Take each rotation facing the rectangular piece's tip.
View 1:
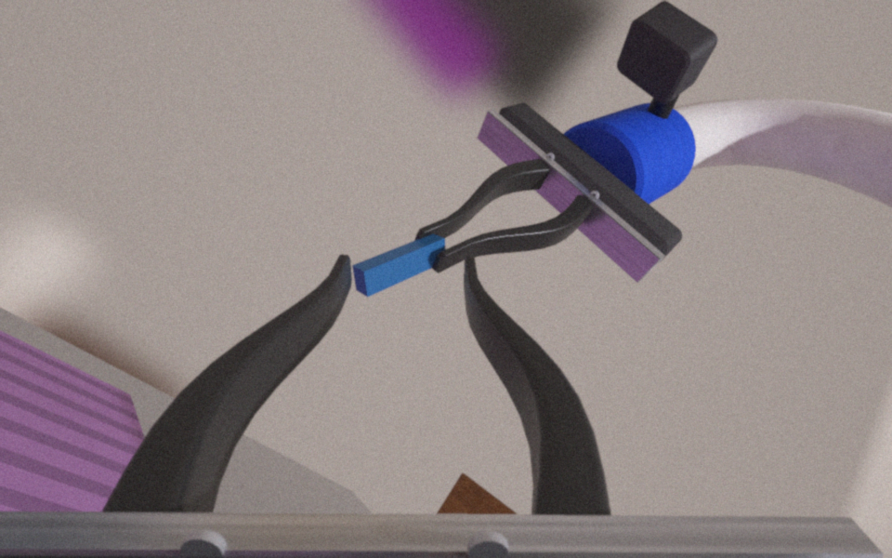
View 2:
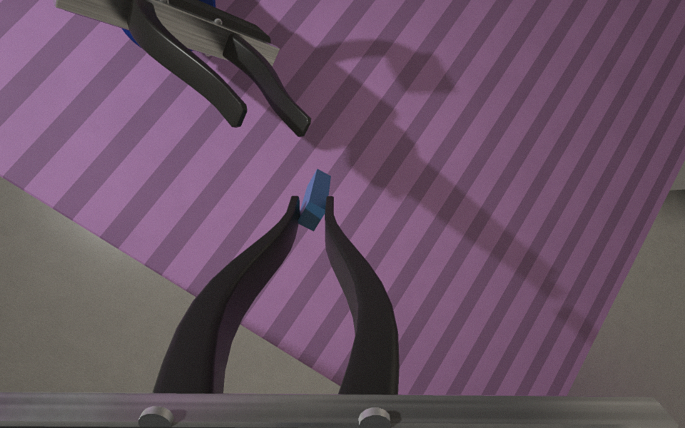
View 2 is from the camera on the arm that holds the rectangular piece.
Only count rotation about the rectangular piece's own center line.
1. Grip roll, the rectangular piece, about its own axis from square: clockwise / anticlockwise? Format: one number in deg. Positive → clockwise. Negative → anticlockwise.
-29

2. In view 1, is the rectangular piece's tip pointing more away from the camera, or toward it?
Toward
